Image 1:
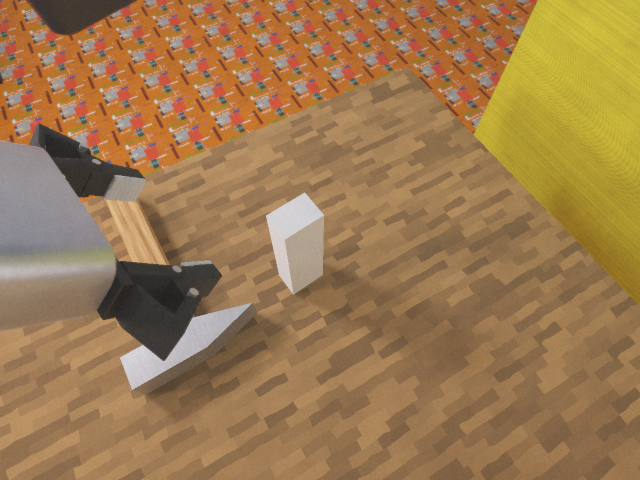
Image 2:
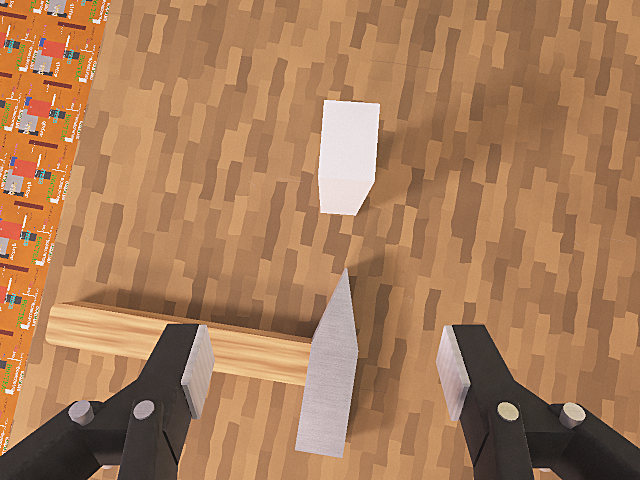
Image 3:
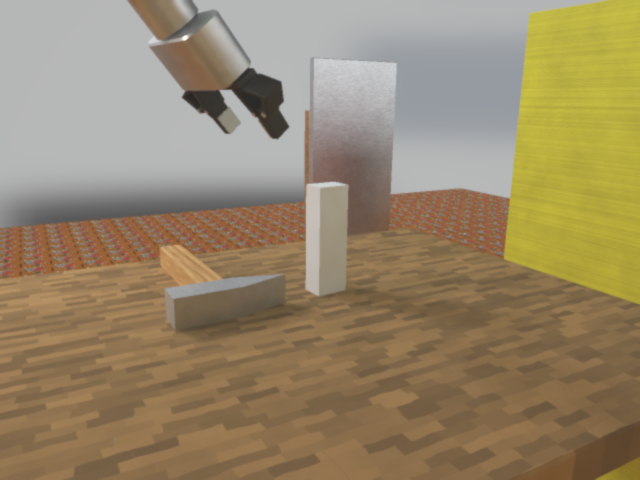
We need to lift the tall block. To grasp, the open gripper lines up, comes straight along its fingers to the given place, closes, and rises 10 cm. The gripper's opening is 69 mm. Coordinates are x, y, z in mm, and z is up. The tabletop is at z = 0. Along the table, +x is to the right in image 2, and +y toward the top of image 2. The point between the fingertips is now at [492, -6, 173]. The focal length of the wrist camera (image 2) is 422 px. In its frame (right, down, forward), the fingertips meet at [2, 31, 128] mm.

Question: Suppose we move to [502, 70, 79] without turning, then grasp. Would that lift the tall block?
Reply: Yes

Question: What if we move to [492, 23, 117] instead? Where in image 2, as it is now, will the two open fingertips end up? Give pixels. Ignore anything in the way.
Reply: [248, 254] and [405, 254]

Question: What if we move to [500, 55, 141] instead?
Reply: [257, 170] and [435, 170]

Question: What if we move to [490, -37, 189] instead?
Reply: [185, 473] and [450, 475]

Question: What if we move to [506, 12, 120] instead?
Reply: [278, 279] and [438, 279]
